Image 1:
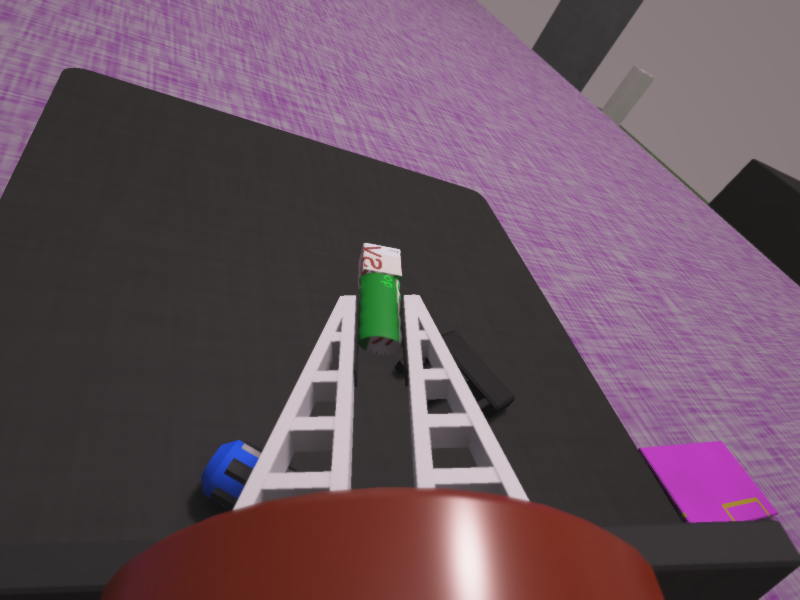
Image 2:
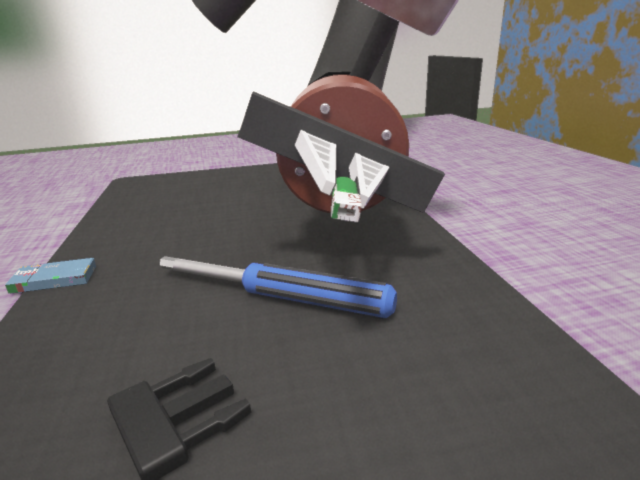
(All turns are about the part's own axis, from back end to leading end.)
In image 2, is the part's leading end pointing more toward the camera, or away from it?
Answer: toward

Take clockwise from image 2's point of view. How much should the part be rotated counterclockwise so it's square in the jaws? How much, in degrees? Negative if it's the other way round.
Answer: -14

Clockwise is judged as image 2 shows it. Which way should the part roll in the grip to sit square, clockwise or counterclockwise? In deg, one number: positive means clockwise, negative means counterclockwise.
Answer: 14

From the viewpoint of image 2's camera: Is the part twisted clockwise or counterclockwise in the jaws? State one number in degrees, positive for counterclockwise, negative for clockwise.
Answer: 14

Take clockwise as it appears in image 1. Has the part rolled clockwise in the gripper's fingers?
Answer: yes
